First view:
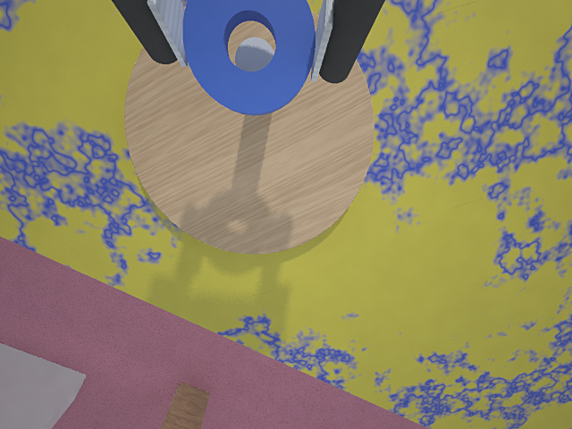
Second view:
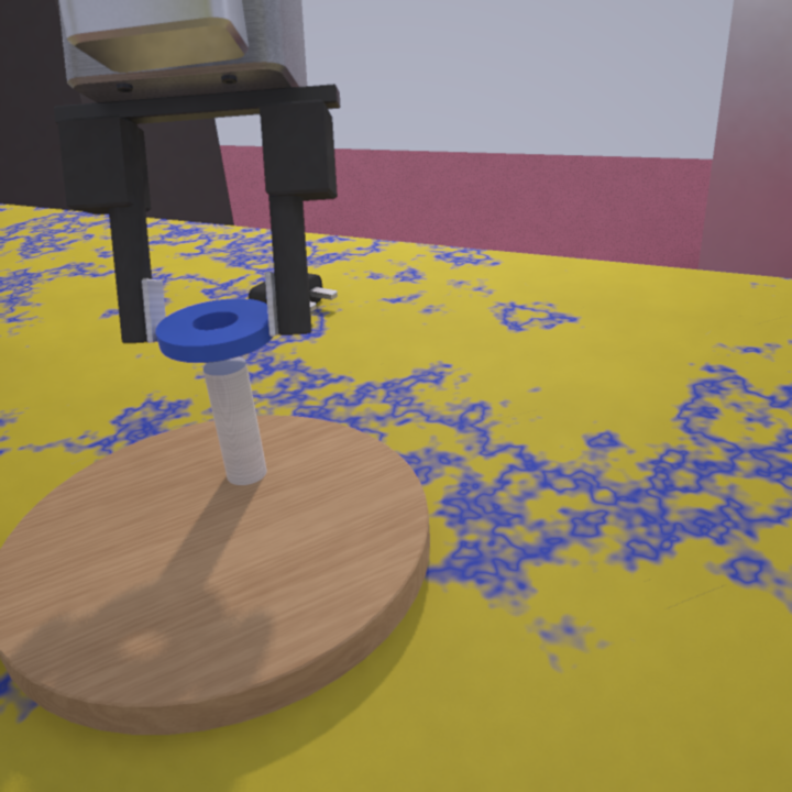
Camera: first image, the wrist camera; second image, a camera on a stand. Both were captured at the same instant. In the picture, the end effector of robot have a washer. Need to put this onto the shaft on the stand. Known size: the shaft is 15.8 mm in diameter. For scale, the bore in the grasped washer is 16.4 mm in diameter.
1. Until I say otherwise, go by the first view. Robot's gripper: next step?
It's lined up and straight, so slide it straight on.
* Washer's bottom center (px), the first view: [252, 49]
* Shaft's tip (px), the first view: [255, 61]
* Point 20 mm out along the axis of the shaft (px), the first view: [249, 39]
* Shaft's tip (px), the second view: [224, 365]
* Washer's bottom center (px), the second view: [218, 337]
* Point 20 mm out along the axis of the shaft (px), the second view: [214, 315]
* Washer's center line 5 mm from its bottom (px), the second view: [216, 324]
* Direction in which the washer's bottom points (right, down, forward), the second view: [0.08, 0.87, 0.49]
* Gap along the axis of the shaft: 11.5 mm
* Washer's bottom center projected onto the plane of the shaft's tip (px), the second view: [224, 365]
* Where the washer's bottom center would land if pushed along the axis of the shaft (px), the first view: [255, 61]
